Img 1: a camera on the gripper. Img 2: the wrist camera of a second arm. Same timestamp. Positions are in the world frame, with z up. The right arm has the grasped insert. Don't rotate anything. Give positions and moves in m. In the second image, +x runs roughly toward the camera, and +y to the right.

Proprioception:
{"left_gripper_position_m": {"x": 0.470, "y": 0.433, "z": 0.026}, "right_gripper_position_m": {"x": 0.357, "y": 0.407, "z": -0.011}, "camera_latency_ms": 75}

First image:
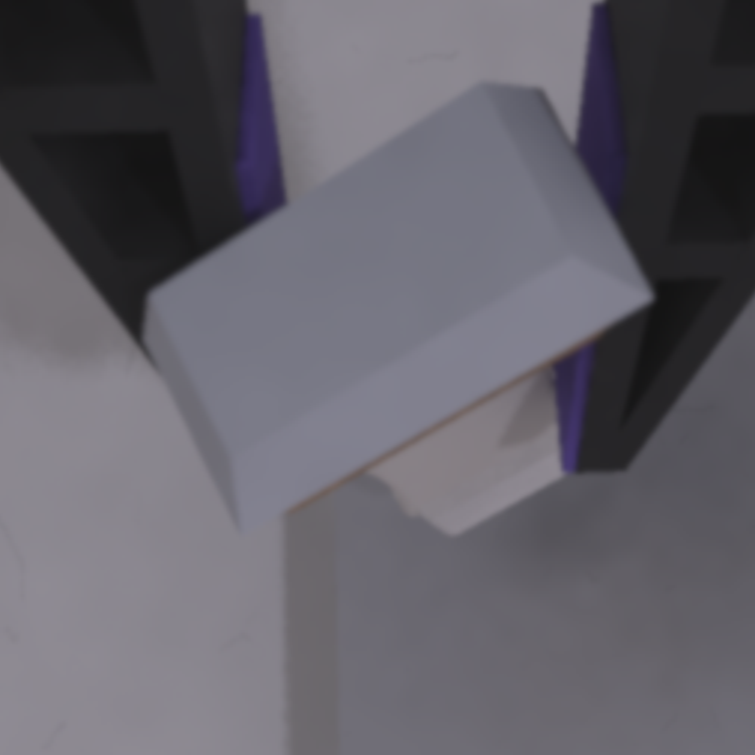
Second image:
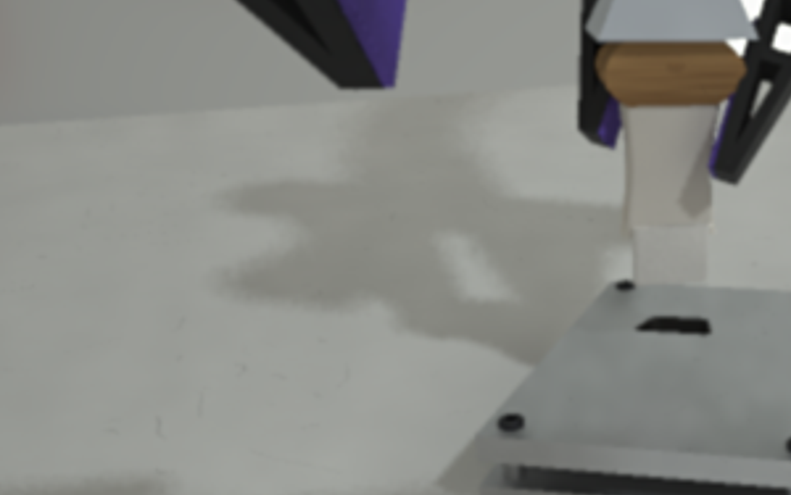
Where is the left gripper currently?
{"x": 0.470, "y": 0.433, "z": 0.026}
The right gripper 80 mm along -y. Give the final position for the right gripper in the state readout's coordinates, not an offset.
{"x": 0.357, "y": 0.327, "z": -0.011}
